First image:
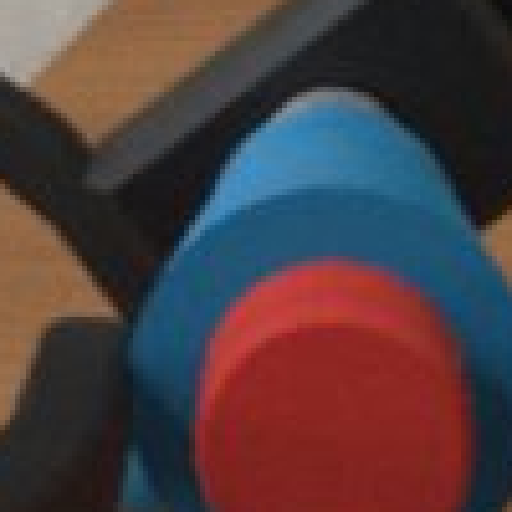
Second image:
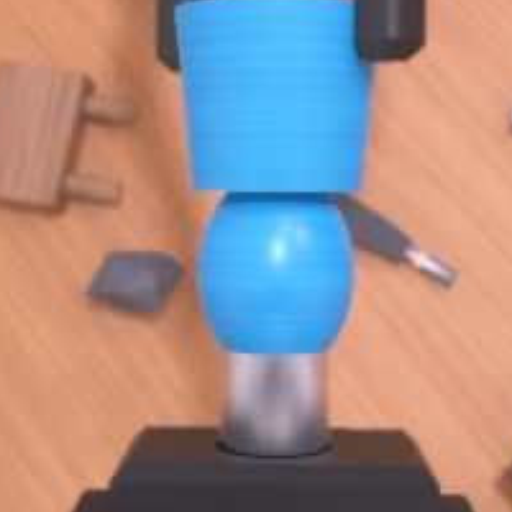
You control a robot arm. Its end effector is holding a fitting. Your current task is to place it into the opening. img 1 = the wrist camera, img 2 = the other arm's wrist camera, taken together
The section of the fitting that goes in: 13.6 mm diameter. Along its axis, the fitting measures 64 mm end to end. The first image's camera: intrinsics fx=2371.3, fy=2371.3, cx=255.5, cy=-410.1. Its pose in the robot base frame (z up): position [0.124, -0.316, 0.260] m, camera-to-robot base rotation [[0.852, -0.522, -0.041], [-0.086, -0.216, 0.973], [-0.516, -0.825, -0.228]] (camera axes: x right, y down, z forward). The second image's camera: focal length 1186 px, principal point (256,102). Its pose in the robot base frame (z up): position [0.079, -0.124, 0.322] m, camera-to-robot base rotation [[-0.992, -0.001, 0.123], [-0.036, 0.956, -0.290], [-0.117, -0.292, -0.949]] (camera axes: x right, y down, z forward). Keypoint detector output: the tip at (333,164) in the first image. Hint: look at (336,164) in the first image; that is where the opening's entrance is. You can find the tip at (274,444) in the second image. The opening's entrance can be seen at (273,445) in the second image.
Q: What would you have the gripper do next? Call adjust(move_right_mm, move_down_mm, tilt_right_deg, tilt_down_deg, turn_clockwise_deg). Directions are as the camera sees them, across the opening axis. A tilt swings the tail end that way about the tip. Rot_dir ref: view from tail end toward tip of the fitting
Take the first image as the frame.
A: adjust(0.2, 0.0, 0, 0, 0)
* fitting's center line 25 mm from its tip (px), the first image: (333,251)
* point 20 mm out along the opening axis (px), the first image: (336,232)
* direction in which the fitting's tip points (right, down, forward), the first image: [0.03, -0.02, 1.00]
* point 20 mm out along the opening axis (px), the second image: (274,284)
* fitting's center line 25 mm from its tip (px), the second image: (276,243)
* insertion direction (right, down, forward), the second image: [-0.01, 1.00, -0.07]
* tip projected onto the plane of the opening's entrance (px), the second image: (274,445)
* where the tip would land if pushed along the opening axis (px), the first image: (333,164)
